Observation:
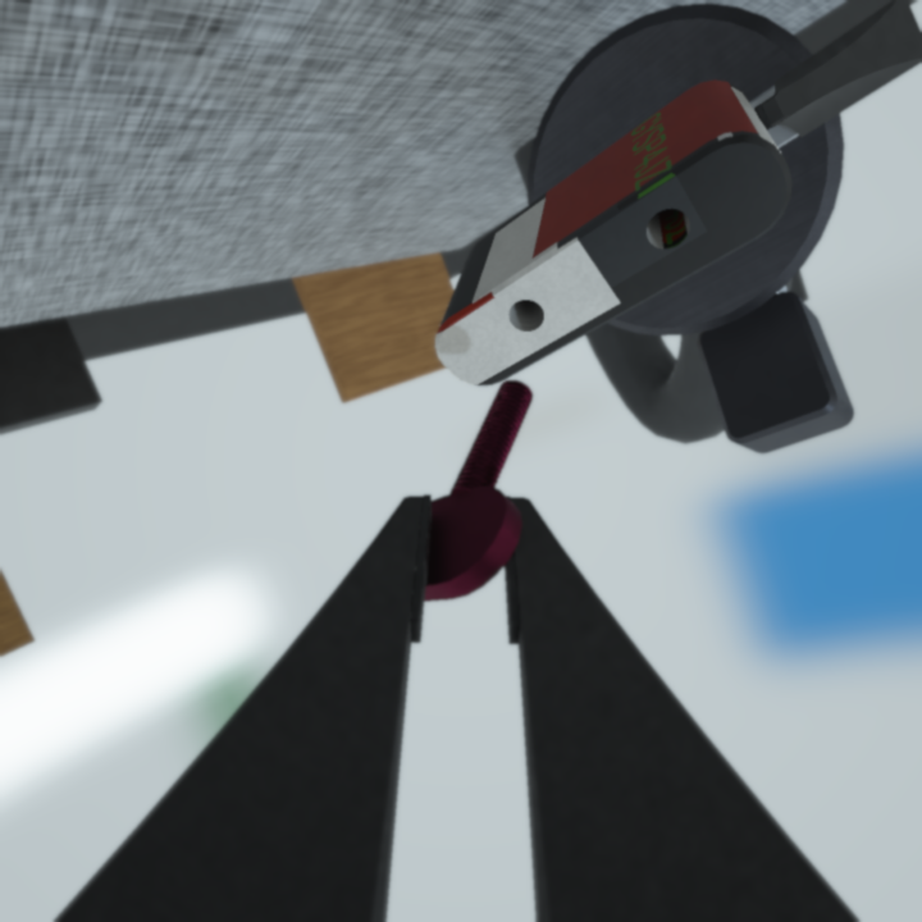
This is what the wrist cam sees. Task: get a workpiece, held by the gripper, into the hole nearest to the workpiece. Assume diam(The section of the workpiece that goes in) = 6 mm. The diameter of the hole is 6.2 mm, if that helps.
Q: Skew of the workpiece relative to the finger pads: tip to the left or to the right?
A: right
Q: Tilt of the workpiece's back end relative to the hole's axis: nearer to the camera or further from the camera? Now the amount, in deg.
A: 10° further
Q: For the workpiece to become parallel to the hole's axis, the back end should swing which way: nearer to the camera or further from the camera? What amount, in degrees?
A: 10° nearer
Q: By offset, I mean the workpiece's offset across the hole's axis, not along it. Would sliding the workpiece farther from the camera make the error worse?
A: Yes
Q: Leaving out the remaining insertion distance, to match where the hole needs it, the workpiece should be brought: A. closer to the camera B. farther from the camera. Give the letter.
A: A
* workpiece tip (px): [516, 392]
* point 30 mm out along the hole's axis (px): [504, 423]
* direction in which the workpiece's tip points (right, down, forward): [0.35, -0.74, 0.57]
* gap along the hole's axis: 13.1 mm
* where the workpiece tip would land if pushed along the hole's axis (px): [524, 349]
